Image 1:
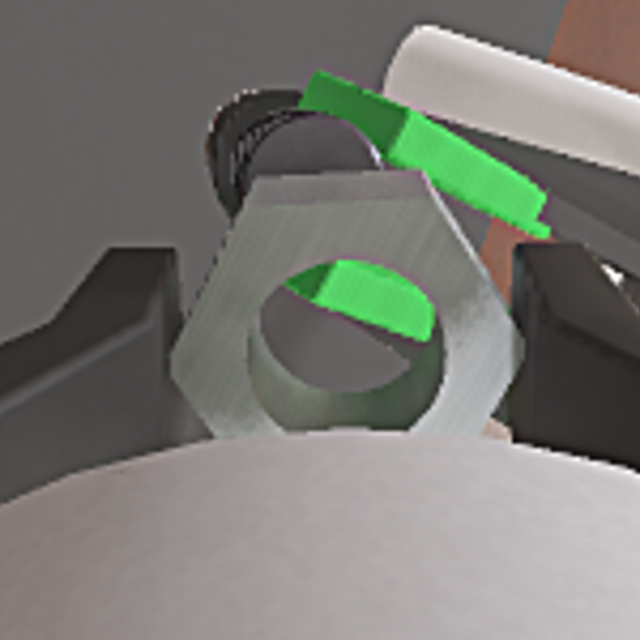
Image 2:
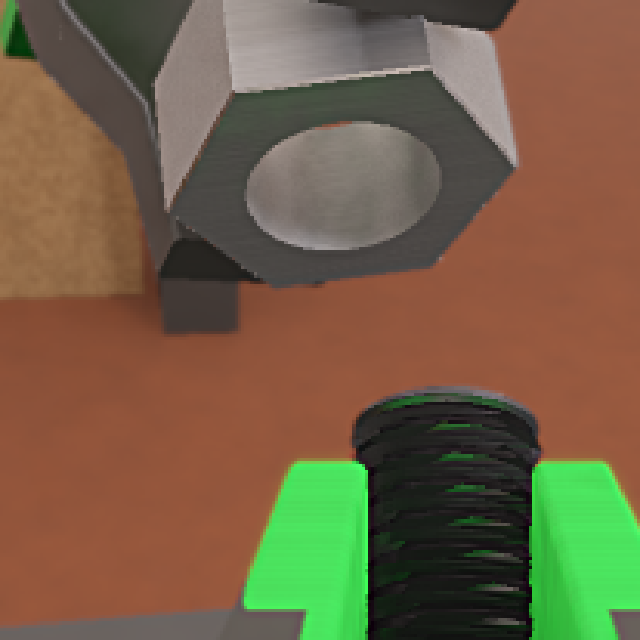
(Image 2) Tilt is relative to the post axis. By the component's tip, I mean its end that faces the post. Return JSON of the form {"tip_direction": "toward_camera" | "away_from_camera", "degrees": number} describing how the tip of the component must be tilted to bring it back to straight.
{"tip_direction": "away_from_camera", "degrees": 4}

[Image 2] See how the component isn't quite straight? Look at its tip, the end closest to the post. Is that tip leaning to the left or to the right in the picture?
Right

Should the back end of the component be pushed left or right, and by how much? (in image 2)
Right, 8°

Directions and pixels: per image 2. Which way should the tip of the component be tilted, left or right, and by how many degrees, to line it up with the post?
Left, 8 degrees

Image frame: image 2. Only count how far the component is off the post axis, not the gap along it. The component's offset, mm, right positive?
-10.7 mm

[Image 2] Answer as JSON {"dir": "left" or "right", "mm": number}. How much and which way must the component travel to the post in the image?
{"dir": "right", "mm": 10.7}

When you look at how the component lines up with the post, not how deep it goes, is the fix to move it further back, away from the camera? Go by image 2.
Yes
